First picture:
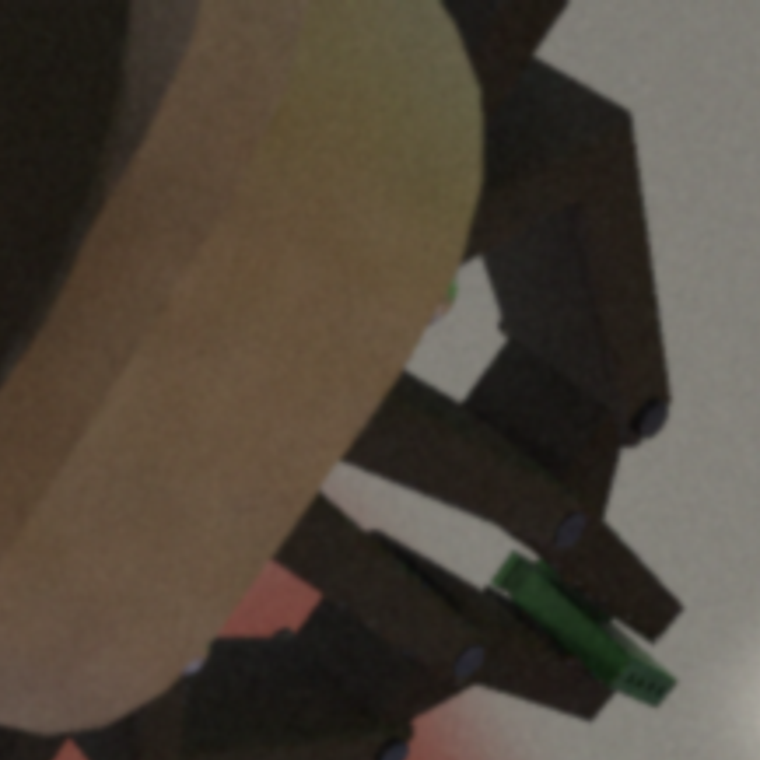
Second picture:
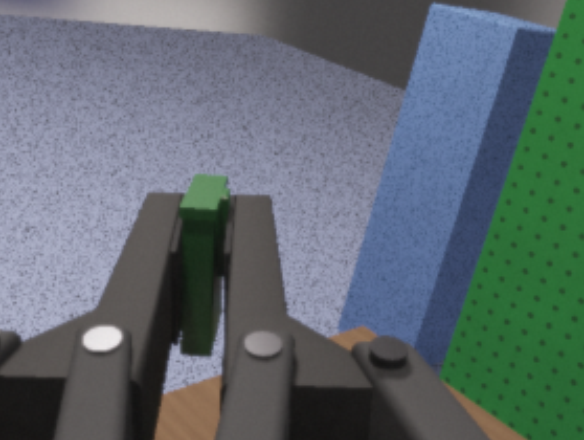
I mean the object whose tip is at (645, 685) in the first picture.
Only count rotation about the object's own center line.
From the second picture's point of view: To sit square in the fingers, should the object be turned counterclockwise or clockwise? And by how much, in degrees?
counterclockwise, 4°
